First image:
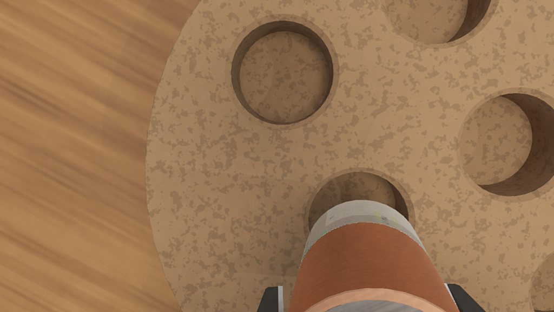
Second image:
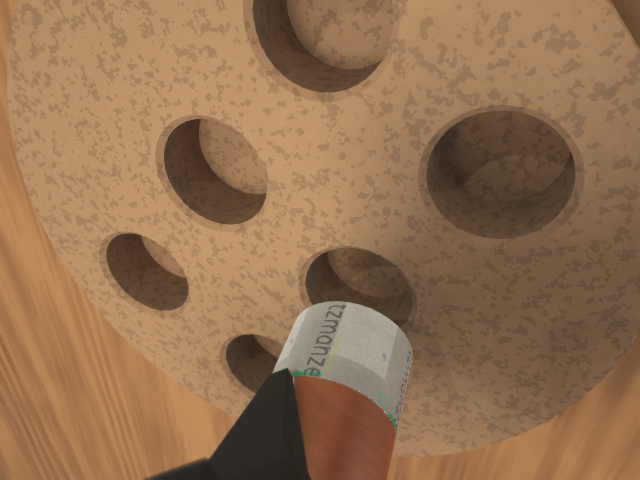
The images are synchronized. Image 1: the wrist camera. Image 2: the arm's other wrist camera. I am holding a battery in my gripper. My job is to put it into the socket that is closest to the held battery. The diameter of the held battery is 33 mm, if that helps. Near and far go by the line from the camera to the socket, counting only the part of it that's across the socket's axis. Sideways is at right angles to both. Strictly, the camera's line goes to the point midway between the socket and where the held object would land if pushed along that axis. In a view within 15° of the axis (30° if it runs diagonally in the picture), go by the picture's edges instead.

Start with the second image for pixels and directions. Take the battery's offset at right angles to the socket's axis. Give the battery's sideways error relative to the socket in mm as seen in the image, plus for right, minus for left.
+4.3 mm
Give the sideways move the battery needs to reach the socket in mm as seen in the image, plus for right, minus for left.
-4.3 mm
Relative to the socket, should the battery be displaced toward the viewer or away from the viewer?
Away from the viewer
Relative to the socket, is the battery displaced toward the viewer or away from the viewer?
Toward the viewer
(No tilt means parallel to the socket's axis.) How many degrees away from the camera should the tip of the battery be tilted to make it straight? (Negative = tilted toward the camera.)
4°
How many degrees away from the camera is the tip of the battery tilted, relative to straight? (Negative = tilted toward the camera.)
-4°
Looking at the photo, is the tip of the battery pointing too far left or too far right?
It's pointing too far left.
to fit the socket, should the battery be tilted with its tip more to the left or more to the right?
right
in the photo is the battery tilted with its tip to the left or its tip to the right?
left
